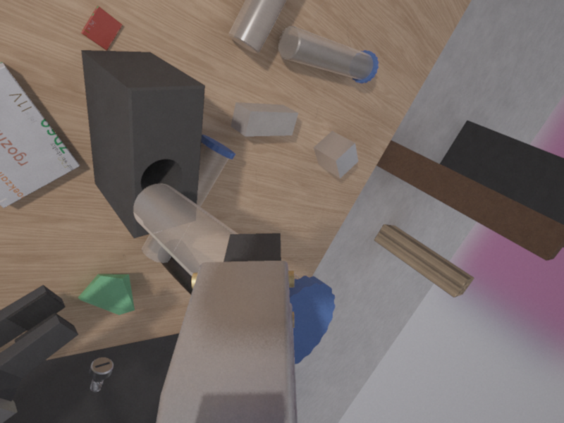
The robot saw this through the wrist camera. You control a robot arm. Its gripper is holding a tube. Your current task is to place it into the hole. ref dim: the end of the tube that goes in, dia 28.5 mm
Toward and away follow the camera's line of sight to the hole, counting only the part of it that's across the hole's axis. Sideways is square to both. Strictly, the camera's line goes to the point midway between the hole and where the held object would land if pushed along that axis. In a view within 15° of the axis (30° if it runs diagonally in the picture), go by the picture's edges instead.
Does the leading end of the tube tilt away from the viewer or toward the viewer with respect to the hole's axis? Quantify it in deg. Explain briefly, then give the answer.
If it were straight, the tube would be seen about 41° from end-on
It's seen about 31° from end-on
Its rear end leans 41 - 31 = 10° toward the viewer, so its leading end points away from the viewer
=> 10° away
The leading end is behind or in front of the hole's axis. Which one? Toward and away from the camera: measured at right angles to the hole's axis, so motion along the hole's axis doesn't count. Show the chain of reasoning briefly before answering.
Leading end at (156, 205), hole at (162, 178)
Gap along the axis ≈ 25.8 mm
Pushed straight in, it lands at (139, 185)
Its miss has a component of 9.3 px toward the viewer
Scale that way ≈ 1.26 px/mm
Offset = 9.3 / 1.26 = 7.4 mm
=> in front
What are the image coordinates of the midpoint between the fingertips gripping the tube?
(257, 277)
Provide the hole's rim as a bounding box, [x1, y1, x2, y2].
[140, 159, 182, 197]
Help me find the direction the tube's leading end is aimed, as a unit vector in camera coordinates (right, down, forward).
[-0.64, -0.34, 0.69]
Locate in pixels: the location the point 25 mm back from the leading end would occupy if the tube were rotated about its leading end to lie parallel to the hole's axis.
(176, 228)
